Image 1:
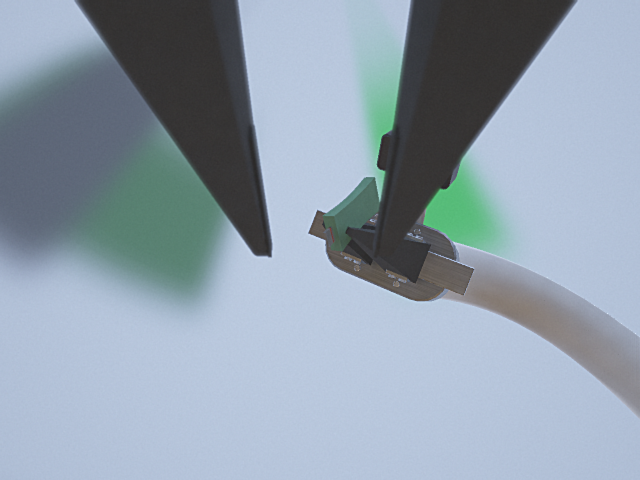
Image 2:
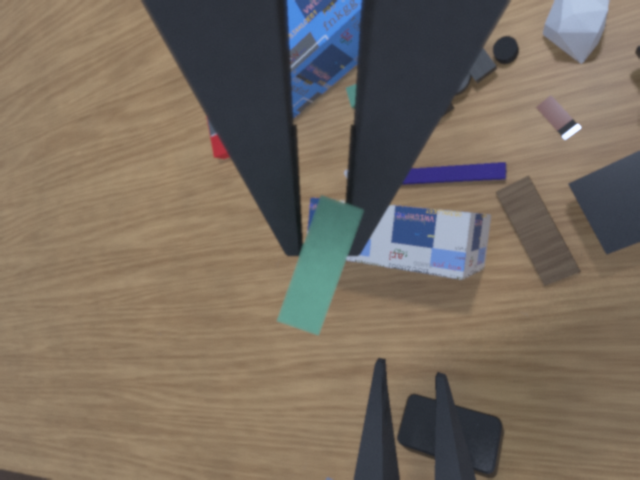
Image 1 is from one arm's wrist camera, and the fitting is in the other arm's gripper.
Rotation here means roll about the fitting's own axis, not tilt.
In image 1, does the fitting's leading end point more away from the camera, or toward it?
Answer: Toward
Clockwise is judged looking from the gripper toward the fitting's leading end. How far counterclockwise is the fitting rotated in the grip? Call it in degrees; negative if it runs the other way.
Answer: -19.4
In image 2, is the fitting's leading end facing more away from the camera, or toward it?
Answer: Away
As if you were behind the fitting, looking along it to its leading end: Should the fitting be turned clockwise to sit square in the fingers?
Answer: No
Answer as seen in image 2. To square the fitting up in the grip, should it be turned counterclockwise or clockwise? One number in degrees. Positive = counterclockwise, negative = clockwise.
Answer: 19.4
